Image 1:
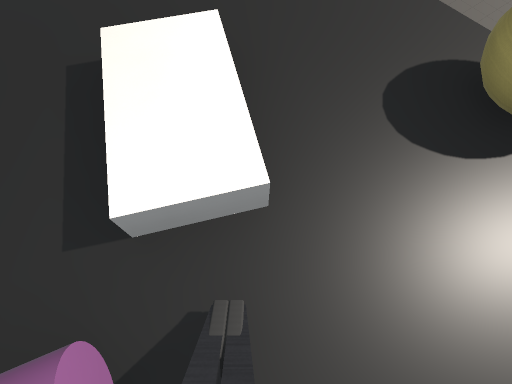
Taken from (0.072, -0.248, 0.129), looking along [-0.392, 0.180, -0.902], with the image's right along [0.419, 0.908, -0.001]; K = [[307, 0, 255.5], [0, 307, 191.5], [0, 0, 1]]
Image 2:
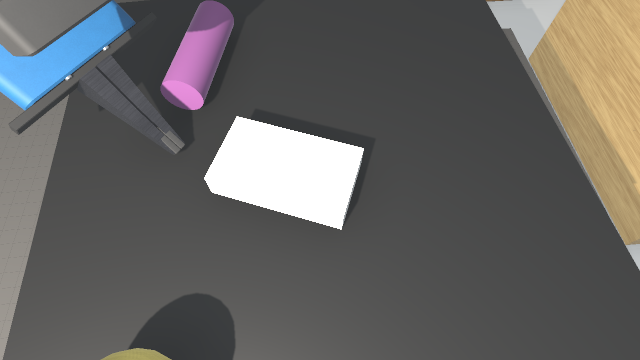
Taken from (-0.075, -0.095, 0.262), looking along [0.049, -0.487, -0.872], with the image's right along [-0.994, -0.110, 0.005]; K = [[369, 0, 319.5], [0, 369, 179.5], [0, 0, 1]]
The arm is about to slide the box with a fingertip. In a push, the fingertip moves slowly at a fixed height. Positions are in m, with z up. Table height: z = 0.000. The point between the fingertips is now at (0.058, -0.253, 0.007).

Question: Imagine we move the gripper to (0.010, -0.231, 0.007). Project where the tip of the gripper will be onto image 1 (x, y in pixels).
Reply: (232, 182)

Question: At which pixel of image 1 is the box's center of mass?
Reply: (179, 111)

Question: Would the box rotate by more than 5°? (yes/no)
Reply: yes
